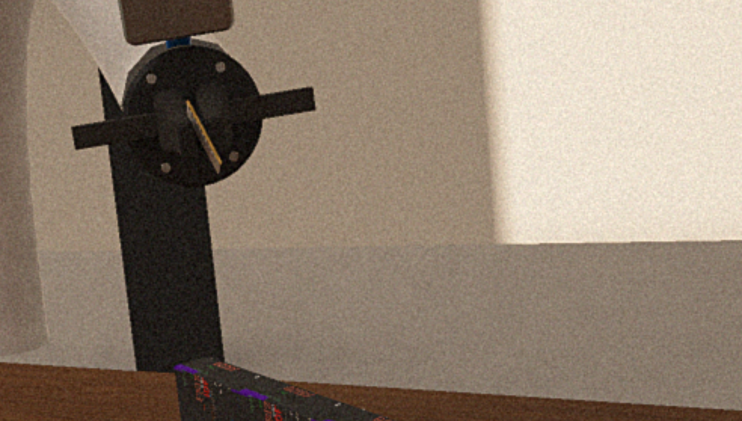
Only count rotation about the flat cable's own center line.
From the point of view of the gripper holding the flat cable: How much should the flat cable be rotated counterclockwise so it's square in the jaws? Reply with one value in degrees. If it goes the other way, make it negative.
19

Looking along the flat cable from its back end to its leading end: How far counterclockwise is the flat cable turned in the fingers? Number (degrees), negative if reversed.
-19

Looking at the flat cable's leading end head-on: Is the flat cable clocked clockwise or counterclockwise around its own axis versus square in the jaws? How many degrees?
Counterclockwise, 19 degrees

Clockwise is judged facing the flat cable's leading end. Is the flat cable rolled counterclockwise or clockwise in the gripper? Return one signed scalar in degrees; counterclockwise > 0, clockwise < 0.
19
